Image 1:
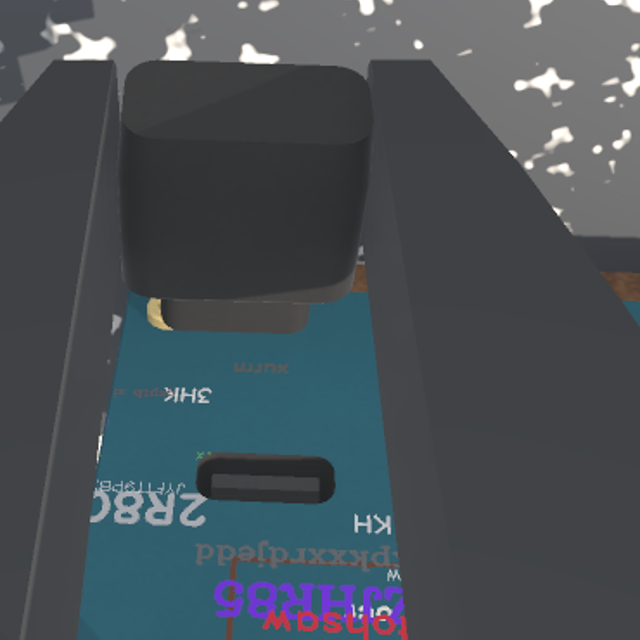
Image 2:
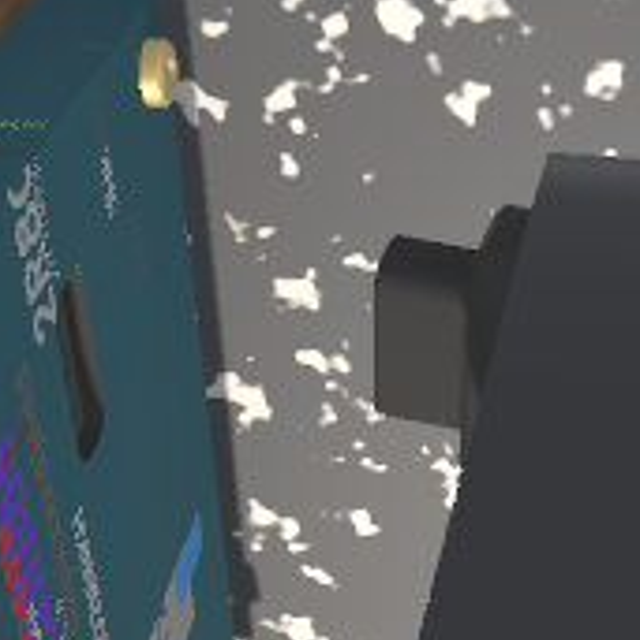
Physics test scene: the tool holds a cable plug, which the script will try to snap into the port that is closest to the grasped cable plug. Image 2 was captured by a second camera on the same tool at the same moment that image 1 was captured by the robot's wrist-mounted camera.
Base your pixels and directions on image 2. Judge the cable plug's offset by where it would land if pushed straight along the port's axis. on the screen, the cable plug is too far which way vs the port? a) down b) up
b
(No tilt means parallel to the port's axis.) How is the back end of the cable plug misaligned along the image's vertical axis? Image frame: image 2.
Tilted down
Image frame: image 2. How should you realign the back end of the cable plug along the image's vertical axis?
Tilt it up
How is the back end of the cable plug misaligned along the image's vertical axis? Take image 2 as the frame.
Tilted down
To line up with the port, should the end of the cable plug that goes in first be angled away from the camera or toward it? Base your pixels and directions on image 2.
toward
